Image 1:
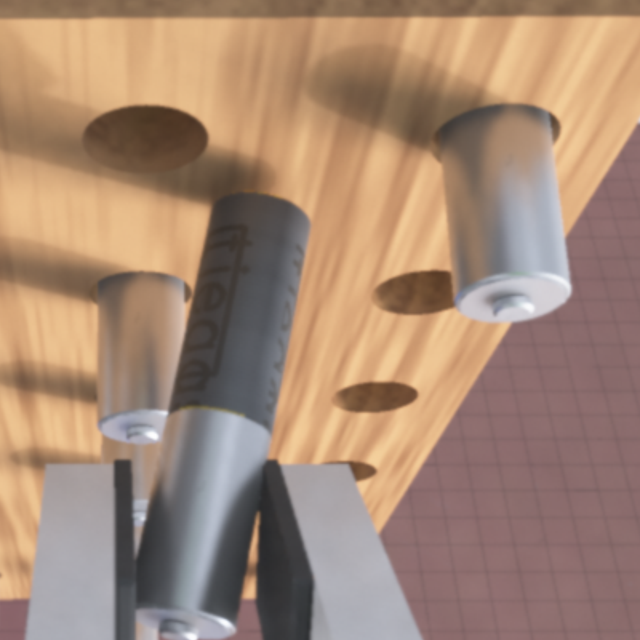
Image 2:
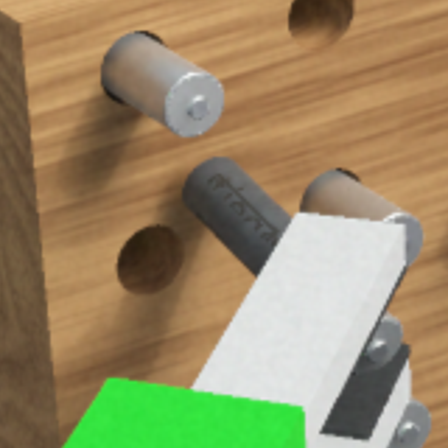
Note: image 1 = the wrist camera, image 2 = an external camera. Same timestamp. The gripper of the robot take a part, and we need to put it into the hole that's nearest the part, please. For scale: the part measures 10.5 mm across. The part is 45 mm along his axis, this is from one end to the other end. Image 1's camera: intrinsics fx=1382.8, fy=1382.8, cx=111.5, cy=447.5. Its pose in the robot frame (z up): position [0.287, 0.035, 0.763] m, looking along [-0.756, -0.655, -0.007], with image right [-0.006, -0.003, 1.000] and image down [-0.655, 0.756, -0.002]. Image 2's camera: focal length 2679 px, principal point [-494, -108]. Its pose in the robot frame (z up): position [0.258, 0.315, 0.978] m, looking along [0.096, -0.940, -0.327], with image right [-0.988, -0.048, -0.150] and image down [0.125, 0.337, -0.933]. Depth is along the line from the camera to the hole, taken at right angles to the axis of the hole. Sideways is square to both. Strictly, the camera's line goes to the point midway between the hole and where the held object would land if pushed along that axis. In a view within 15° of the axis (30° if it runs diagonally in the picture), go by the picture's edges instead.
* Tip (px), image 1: [261, 216]
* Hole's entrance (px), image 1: [145, 140]
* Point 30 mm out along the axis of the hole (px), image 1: [147, 428]
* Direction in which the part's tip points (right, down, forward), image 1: [0.21, -0.92, 0.33]
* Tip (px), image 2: [209, 182]
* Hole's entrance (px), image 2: [150, 260]
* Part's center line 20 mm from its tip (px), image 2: [280, 254]
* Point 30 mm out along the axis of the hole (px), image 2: [256, 338]
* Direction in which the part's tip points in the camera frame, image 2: [-0.33, -0.46, 0.82]
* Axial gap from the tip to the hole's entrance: 2.8 mm
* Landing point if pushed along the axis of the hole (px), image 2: [199, 176]
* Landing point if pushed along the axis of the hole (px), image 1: [260, 192]
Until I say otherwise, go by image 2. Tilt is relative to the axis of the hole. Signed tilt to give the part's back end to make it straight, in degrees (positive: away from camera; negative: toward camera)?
-9°
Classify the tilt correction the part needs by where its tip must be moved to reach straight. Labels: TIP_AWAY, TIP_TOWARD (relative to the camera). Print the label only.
TIP_AWAY
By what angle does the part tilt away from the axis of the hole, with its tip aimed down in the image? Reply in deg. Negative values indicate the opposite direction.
-9
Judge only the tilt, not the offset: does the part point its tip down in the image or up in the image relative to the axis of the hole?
Up
